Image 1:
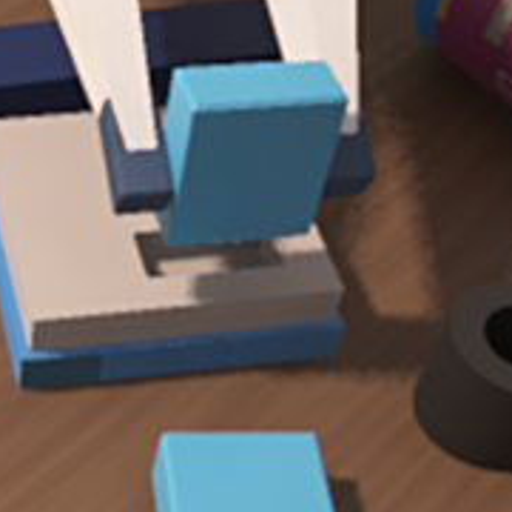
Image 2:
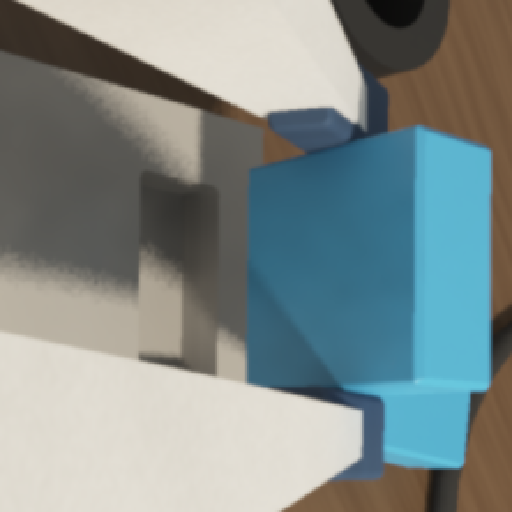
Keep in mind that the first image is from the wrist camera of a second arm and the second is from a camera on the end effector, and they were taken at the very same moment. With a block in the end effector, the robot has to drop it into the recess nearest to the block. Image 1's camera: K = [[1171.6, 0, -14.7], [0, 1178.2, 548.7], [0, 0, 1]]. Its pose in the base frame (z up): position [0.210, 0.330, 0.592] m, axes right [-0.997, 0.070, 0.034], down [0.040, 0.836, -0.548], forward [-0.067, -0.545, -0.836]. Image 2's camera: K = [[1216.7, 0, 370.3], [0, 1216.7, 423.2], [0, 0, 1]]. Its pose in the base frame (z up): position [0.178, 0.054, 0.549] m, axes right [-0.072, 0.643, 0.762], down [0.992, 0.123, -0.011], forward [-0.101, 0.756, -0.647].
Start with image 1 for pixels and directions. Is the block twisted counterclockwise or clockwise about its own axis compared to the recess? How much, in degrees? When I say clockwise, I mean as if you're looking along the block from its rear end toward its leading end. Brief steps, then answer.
Across its leading end, its midline runs from (161, 228) to (295, 217)
Matched to the recess, that would run from (161, 228) to (295, 217)
So it's rolled about 0°
So: 0°
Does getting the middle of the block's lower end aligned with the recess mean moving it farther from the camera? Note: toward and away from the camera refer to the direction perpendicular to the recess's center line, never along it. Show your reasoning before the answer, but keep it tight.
Image 1: leading end at (228, 222), recess at (208, 248)
Image 2: leading end at (281, 286), recess at (179, 289)
Let g be the gap along the axis, d the offset away from image 1's camera, and s the offset to the right in image 1
s ≈ 2.7 mm
In image 1 it looks 5.4 mm out along the axis: 0.75 g + 0.66 d = 5.4
In image 2 it looks 12.6 mm out along the axis: 0.66 g - 0.6 d + 0.46 s = 12.6
Solving: g = 12.1 mm, d = -5.6 mm
So: Yes
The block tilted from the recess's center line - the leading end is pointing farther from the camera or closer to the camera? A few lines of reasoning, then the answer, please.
Leading end at (228, 222)
20 mm back along its center line: (251, 128)
If it were straight, that would be at (252, 133)
The difference has a component of 4.8 px farther from the camera
At about 3.58 px/mm, that's 4.8 / 3.58 = 1.3 mm
Its rear end leans asin(1.3 / 20) = 4° that way, so its leading end points closer to the camera
So: Closer
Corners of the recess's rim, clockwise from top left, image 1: (131, 232), (266, 220), (285, 265), (147, 278)
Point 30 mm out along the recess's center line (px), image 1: (240, 121)
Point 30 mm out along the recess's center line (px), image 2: (356, 267)
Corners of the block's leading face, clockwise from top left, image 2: (248, 174), (314, 190), (312, 394), (246, 389)
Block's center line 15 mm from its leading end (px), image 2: (366, 274)
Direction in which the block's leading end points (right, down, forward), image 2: [-0.72, 0.02, 0.70]
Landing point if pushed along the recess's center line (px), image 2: (216, 294)
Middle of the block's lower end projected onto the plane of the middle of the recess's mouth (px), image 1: (216, 270)
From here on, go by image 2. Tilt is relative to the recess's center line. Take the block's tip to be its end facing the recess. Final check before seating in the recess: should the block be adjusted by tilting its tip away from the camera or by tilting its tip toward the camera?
It should be adjusted by tilting its tip 4° toward the camera.
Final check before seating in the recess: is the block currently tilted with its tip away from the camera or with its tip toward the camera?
It is tilted with its tip 4° away from the camera.
